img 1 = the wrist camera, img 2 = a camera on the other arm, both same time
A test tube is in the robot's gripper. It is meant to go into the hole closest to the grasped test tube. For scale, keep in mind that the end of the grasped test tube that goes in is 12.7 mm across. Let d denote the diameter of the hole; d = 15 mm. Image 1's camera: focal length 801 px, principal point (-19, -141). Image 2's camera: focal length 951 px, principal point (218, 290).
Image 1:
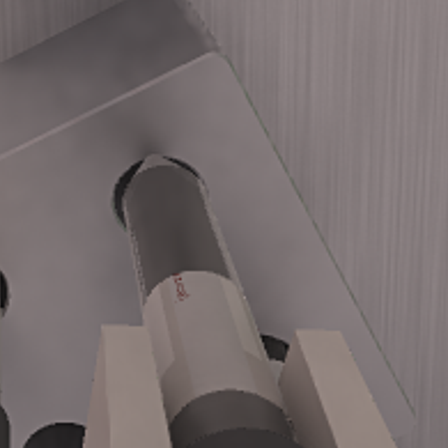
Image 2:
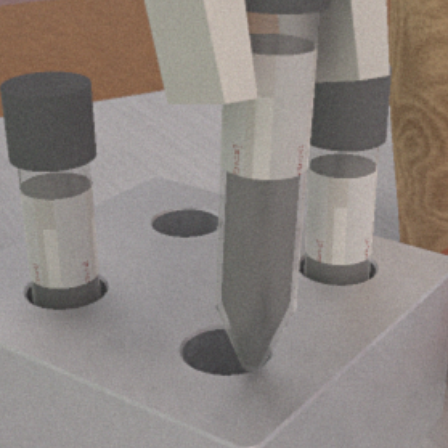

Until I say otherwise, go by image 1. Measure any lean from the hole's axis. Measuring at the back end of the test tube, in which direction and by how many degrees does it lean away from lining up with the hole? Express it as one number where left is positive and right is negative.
+2°

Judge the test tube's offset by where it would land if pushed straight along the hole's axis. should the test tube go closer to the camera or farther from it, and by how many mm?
farther from the camera, 7.0 mm
